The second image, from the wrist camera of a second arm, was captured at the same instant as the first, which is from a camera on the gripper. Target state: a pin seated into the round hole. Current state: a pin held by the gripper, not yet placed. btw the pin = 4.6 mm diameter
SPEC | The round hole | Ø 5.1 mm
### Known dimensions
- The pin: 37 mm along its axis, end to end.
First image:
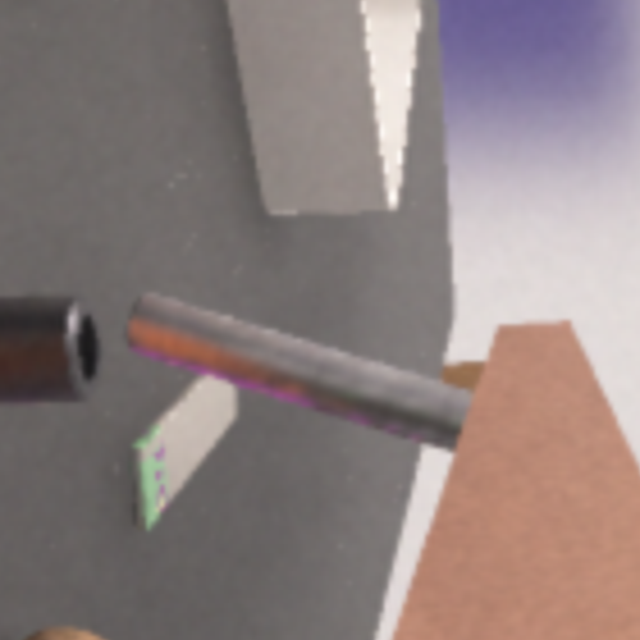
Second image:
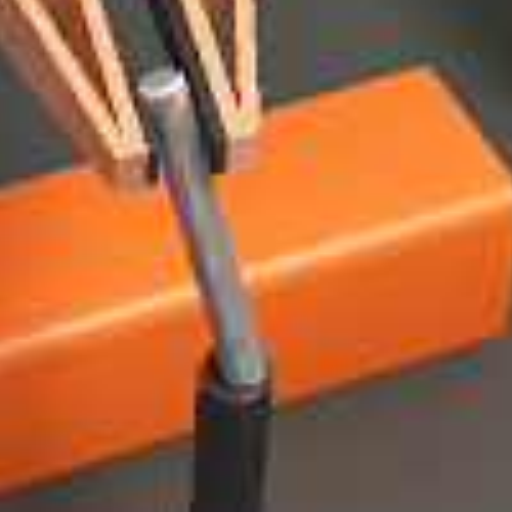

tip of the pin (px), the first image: (136, 320)
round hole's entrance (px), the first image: (88, 348)
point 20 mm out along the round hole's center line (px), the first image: (354, 341)
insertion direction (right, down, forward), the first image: [-1.00, 0.03, 0.07]
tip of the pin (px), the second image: (247, 376)
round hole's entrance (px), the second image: (235, 369)
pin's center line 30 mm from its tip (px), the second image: (178, 141)
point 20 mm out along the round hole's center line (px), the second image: (243, 239)
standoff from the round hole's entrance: 2.9 mm
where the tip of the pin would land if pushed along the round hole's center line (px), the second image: (245, 395)
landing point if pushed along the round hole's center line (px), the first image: (98, 321)

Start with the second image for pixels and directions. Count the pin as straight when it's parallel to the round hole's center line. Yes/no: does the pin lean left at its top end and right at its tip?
yes

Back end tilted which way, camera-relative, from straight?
Away from the camera.

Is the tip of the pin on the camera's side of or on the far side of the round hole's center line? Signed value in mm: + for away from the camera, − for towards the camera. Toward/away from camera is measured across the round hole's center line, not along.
-3.4

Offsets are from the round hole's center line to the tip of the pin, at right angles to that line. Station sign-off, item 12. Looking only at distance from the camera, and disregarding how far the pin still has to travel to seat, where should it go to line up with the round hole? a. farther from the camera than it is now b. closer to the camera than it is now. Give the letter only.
a

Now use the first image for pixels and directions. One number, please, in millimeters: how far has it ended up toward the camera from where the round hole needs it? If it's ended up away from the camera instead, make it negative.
-3.0 mm

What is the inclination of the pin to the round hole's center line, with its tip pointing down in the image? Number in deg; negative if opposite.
-18
